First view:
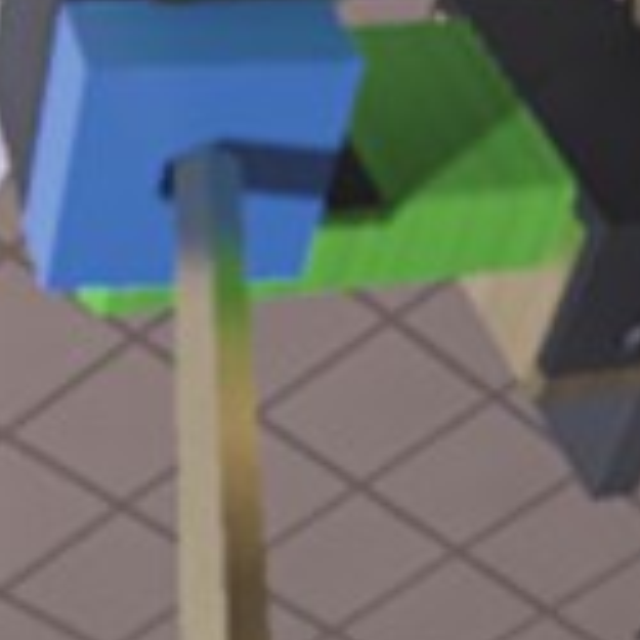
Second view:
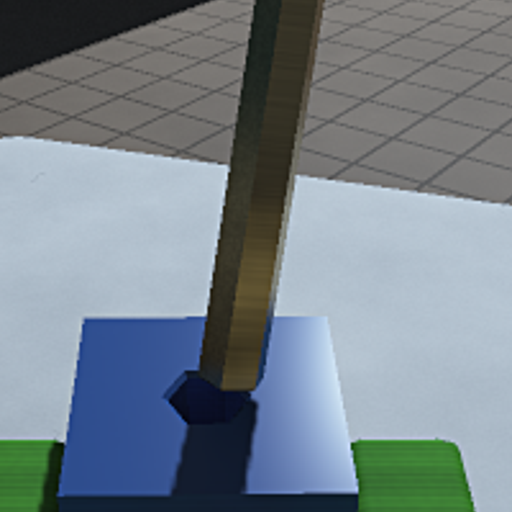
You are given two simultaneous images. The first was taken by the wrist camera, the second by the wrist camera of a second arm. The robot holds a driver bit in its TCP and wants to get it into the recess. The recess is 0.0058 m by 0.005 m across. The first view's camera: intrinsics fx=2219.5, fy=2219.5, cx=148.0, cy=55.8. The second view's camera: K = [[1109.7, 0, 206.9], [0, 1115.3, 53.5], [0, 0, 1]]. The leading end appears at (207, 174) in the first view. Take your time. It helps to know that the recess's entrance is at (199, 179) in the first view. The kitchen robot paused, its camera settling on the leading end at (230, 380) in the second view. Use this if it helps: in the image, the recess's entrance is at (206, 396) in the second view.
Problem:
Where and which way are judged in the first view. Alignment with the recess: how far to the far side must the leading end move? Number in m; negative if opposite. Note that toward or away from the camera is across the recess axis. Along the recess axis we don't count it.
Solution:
+0.0016
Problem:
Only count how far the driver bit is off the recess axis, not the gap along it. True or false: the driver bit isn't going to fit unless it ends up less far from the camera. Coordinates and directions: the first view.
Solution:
False
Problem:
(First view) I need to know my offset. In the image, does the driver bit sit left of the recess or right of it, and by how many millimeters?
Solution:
Right of it, 0.6 mm
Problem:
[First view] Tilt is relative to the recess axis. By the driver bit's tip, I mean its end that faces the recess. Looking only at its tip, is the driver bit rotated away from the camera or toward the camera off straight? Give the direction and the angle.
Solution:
Away from the camera, 15°
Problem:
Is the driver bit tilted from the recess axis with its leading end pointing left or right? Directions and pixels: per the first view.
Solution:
right
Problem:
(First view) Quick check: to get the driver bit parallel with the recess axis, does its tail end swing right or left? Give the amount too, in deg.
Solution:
right, 10°
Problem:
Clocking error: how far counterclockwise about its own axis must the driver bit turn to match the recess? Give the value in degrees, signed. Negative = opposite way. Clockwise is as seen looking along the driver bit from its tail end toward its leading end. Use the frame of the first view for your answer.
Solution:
-11
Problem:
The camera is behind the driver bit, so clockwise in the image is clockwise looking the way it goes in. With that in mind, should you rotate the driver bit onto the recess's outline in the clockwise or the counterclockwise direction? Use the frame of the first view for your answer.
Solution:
Rotate it in the clockwise direction.
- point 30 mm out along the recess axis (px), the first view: (331, 527)
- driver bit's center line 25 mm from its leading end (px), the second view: (283, 43)
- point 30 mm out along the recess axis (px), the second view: (206, 15)
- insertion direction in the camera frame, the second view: [0.00, 0.92, 0.40]
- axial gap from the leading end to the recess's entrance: 0.0014 m
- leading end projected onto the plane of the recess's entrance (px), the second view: (229, 394)
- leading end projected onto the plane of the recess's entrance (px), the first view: (202, 160)
